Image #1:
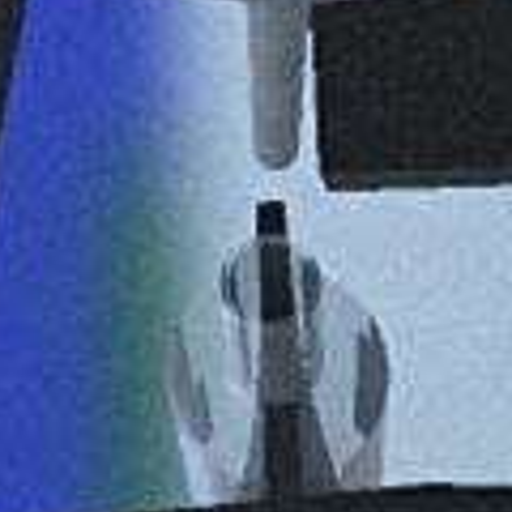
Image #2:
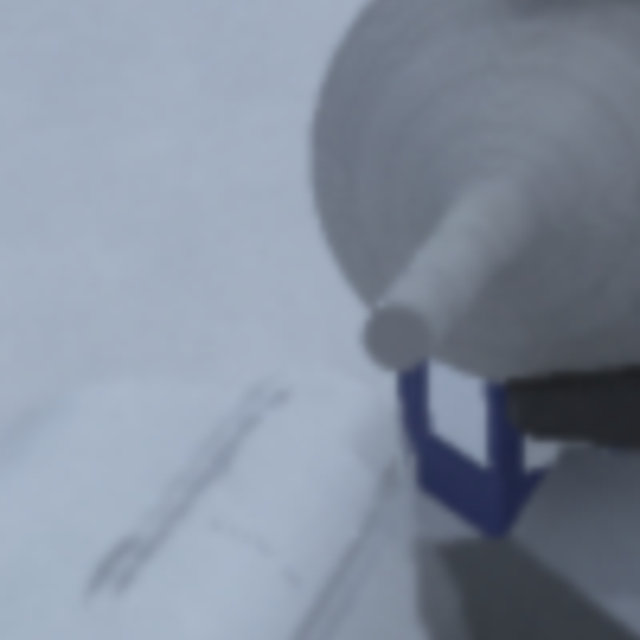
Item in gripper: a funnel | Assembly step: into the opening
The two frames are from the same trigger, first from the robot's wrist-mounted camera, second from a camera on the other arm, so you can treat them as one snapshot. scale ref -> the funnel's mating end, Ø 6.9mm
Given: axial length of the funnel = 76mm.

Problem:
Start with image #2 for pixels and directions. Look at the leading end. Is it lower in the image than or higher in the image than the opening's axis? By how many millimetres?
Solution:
2.1 mm lower
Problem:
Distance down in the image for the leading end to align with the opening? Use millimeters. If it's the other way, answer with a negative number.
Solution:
-2.1
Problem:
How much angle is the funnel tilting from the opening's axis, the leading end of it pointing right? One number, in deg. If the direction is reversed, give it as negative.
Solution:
0
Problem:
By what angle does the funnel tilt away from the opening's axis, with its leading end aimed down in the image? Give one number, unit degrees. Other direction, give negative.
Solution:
-2
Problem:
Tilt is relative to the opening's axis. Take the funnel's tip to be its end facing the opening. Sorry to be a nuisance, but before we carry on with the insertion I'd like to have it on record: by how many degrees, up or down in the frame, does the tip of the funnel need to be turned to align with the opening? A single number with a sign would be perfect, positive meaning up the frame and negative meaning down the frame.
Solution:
-2°
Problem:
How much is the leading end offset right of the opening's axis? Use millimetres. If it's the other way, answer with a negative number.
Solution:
-1.6
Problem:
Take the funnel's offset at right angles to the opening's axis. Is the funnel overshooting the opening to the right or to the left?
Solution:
left
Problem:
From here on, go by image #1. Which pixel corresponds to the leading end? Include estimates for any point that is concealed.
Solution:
(276, 149)
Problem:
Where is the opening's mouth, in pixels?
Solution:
(270, 281)
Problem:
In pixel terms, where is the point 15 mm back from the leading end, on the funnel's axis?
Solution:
(277, 82)
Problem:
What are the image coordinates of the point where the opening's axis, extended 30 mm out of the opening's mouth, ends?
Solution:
(261, 174)
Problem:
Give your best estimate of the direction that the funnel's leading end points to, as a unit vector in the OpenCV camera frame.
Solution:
[0.04, 0.63, 0.77]
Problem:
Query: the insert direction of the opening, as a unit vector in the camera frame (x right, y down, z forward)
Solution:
[0.08, 0.63, 0.77]
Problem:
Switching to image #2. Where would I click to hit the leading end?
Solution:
(396, 338)
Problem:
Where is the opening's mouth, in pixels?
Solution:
(315, 464)
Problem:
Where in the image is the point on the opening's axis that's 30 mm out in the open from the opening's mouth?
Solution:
(411, 325)
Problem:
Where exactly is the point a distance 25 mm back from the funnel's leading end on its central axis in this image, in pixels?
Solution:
(459, 260)
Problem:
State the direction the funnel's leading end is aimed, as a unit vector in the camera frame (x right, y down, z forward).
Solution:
[-0.38, 0.40, -0.84]
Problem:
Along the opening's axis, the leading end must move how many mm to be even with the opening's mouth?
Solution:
32.8 mm
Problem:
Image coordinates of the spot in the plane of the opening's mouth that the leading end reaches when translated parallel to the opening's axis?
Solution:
(289, 489)
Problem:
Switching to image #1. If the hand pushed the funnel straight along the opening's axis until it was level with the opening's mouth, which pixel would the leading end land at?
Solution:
(283, 267)
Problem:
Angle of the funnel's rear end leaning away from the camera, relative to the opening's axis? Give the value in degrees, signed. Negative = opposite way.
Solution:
0
